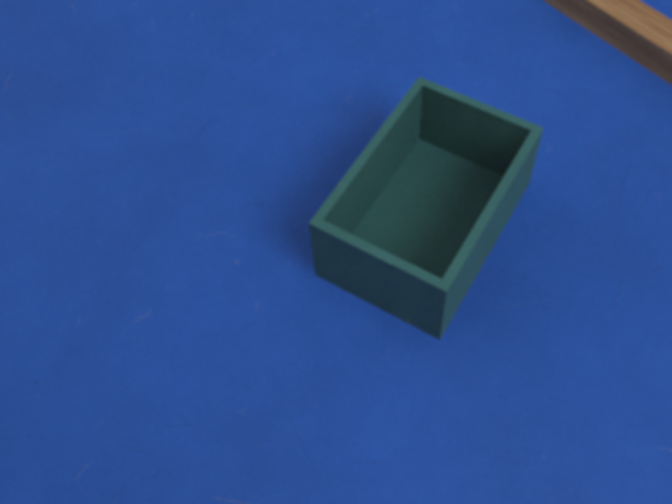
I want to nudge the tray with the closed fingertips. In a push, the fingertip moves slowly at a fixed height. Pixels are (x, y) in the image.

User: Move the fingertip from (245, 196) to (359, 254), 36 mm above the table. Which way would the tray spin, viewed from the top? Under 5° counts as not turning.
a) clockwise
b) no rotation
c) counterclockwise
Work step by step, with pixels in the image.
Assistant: In the image, it goes mostly right.
The center of mass is at (428, 207). Projected to the push's height, it's at (430, 180).
The push's line passes below the center of mass.
Pushing right, below the center of mass, turns it counterclockwise.
Answer: c
